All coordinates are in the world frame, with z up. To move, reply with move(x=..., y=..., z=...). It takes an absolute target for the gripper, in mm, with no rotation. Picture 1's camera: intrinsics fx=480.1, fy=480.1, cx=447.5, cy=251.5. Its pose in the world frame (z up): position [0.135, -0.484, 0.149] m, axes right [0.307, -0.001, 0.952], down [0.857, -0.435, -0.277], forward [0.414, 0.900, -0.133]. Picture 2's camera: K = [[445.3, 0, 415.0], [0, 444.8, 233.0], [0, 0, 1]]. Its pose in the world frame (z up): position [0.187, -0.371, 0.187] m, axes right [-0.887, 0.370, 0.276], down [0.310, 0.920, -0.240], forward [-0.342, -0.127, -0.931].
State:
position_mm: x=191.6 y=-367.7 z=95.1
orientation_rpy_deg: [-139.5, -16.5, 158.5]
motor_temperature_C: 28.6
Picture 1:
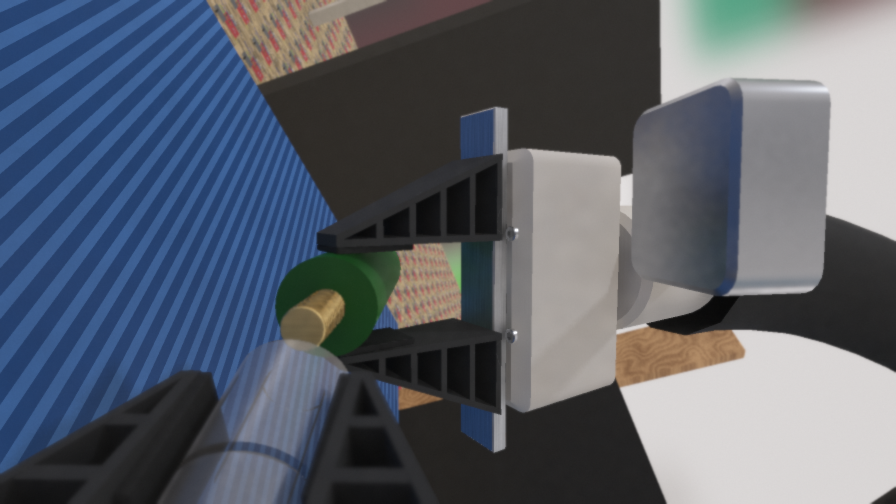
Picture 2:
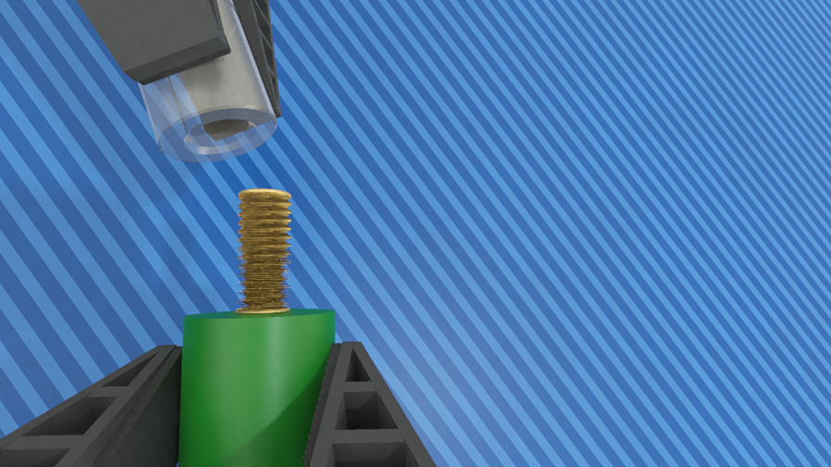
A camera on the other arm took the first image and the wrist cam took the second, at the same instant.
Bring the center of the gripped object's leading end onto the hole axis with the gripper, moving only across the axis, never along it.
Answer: move(x=195.7, y=-367.7, z=95.8)
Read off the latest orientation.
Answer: [-139.5, -16.5, 158.5]
